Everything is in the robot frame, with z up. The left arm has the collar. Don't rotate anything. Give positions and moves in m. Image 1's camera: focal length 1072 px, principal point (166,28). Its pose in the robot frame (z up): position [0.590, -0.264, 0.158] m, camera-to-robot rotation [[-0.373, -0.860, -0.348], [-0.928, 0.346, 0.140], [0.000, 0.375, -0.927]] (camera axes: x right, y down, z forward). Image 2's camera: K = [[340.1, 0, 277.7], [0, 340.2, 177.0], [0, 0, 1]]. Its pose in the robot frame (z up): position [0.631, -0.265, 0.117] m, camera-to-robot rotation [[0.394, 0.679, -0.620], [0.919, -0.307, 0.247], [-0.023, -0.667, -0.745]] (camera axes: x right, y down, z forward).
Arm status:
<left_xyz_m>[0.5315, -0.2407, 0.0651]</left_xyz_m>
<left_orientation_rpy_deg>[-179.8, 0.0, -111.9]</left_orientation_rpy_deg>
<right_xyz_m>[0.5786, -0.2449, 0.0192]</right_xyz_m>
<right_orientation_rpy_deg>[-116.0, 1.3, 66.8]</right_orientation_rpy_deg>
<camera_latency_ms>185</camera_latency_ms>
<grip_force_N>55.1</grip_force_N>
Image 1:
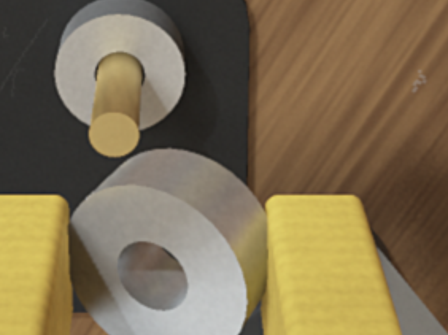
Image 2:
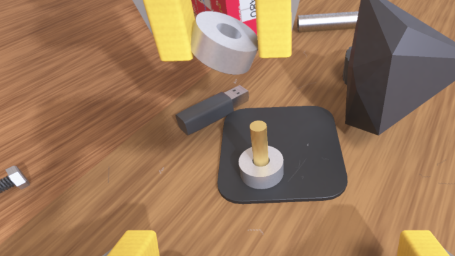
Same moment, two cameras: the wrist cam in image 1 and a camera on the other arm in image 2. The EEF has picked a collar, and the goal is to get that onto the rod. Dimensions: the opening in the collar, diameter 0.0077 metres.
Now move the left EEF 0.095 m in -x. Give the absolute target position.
[0.4365, -0.2407, 0.0651]
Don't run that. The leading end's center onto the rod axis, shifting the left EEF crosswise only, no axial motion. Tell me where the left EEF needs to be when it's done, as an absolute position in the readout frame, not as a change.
[0.5291, -0.2298, 0.0651]
